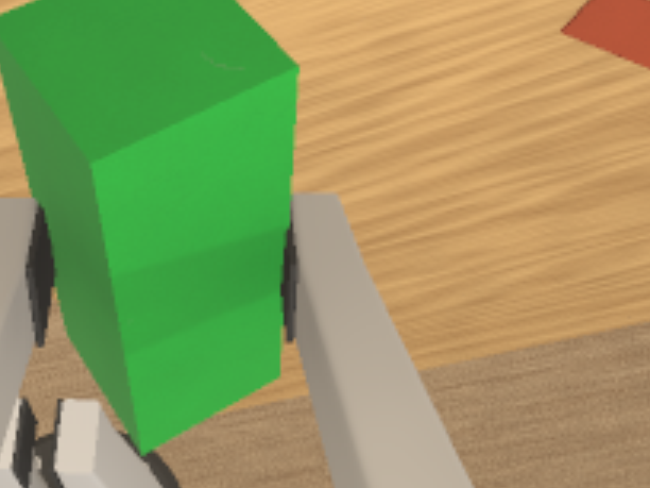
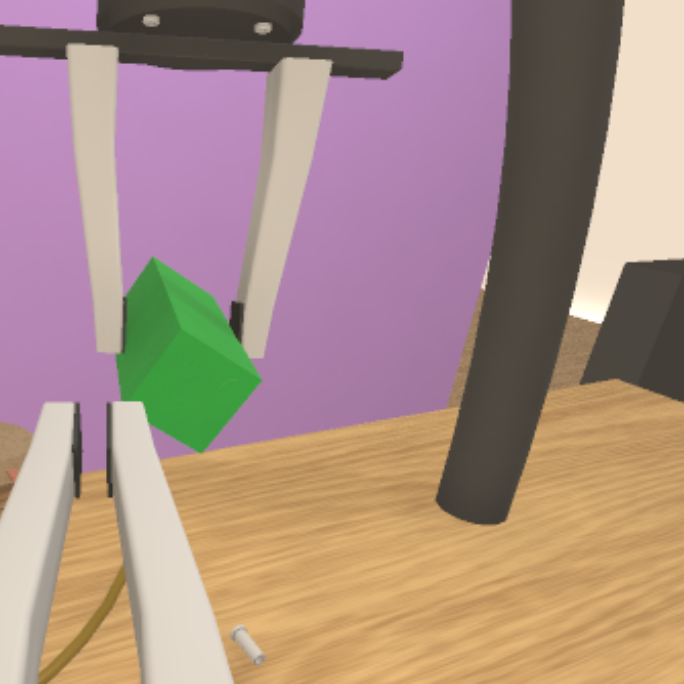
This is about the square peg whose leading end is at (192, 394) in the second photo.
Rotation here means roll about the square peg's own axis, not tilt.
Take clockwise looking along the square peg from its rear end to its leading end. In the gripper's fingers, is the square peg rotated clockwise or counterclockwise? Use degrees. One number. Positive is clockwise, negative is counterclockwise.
-31
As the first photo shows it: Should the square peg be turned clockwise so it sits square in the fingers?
yes
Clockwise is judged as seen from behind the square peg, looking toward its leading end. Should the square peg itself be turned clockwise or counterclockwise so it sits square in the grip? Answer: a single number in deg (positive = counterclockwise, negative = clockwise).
-31
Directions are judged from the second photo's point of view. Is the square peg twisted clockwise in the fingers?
yes
